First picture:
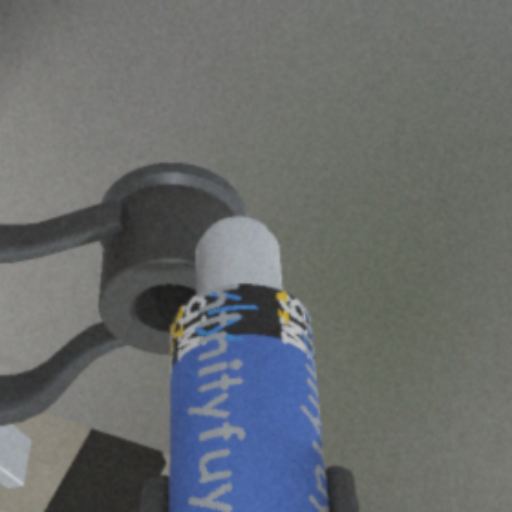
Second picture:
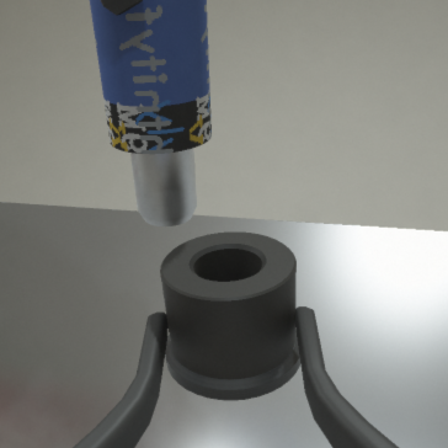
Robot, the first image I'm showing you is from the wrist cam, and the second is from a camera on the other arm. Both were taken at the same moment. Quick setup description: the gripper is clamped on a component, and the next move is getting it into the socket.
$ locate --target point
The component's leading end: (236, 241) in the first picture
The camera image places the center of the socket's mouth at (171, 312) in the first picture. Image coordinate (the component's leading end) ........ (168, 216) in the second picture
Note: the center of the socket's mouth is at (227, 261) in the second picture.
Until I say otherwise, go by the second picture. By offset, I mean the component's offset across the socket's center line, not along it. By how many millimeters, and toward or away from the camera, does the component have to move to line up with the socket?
19 mm toward the camera.
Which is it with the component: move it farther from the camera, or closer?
Move it closer to the camera, 19 mm.
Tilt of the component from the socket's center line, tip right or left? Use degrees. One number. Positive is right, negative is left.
-2
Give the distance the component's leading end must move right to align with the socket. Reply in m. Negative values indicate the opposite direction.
0.011
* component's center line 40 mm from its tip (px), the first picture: (246, 464)
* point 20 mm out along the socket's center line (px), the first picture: (169, 403)
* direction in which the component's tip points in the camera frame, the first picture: [-0.01, -0.87, 0.49]
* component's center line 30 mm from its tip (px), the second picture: (155, 72)
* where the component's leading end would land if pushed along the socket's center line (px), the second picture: (169, 224)
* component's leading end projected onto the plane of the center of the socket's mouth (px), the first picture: (236, 232)
